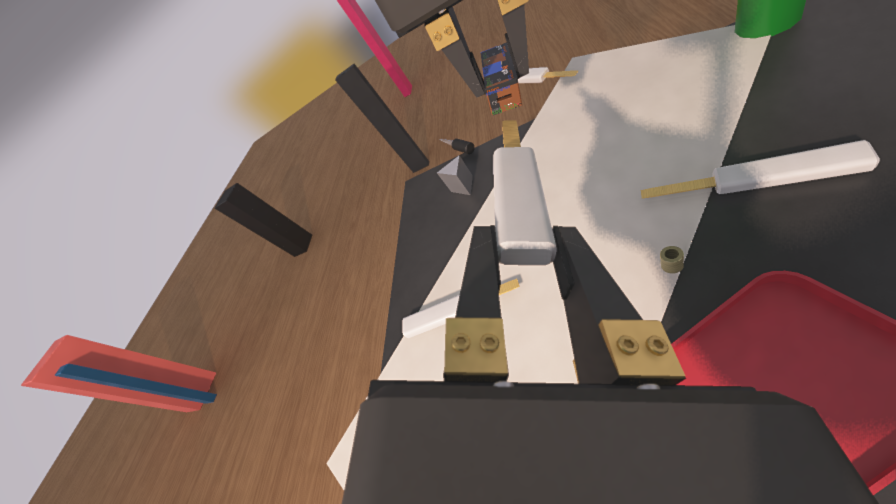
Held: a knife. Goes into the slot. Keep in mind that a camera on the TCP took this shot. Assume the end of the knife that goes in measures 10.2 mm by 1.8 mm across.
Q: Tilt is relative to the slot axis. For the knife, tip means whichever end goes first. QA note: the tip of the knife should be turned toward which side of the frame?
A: Left
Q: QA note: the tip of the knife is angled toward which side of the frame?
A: Right
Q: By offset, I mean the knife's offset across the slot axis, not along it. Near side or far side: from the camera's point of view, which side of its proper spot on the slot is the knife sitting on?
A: Far side
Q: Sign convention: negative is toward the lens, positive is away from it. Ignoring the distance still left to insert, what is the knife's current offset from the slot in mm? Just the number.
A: 6.7
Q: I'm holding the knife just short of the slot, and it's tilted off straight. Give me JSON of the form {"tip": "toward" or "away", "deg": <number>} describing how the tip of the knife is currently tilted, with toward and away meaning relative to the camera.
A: {"tip": "away", "deg": 7}
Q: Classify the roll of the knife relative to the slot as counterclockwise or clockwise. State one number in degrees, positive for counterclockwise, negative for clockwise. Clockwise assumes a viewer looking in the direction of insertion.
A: -16
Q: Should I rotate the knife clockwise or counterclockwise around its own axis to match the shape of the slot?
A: Counterclockwise
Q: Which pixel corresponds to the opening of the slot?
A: [504, 97]
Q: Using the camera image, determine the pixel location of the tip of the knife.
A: [509, 121]
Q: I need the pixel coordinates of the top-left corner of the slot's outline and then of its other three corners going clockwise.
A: [496, 98], [511, 93], [511, 97], [497, 102]
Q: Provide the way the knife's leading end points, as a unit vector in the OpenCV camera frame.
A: [0.09, -0.68, 0.73]
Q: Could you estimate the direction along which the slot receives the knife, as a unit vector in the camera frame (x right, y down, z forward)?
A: [0.02, -0.76, 0.65]
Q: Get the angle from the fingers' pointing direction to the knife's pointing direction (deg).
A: 7 deg
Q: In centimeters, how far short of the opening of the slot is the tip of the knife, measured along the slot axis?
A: 2.35 cm
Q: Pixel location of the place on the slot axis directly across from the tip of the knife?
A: [507, 112]
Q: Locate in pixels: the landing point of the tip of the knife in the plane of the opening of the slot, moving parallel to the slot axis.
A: [506, 106]
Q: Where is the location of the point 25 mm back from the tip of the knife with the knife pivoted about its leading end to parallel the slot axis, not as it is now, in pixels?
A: [512, 139]
